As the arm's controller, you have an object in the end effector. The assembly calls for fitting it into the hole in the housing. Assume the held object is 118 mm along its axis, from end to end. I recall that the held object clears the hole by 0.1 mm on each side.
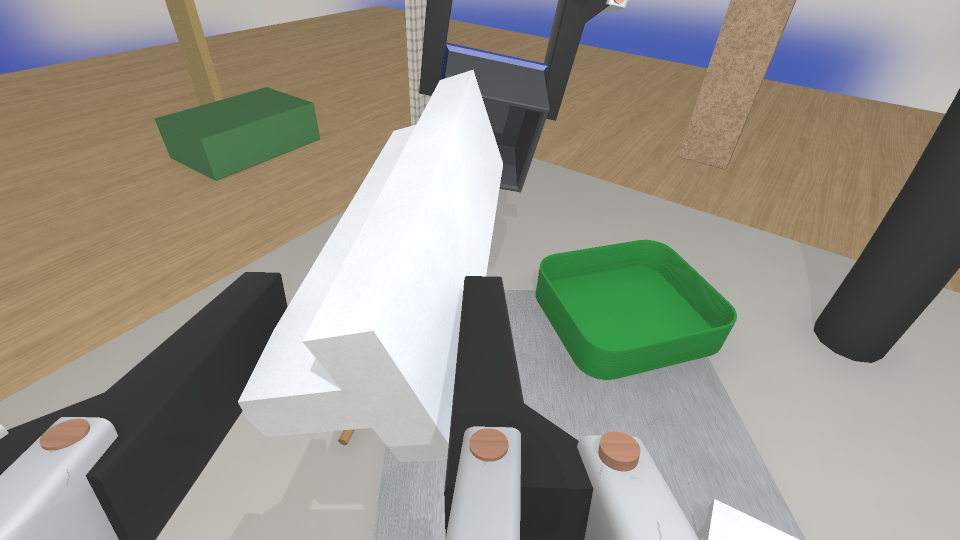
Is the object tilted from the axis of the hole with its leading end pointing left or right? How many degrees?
Right, 6 degrees
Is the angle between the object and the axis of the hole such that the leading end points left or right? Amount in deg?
Right, 6 degrees
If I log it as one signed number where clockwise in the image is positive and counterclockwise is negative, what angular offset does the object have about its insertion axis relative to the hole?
-30°
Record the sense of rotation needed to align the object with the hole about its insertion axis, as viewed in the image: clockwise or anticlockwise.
clockwise
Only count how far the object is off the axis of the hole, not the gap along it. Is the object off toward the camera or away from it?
toward
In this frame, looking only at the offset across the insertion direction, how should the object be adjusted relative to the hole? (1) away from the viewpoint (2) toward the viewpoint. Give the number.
1
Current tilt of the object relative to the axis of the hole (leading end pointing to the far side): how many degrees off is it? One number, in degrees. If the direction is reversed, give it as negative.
7
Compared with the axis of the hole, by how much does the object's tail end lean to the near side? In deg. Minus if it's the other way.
7
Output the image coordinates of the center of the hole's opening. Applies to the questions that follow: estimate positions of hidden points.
x=485, y=145
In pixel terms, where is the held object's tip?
x=443, y=132
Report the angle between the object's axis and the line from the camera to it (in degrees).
26 degrees
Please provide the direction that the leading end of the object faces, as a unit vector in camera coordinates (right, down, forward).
[0.12, -0.65, 0.75]
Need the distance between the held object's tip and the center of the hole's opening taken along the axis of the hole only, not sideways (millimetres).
12.4 mm
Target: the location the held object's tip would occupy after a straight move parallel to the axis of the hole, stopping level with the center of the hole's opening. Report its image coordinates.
x=445, y=115
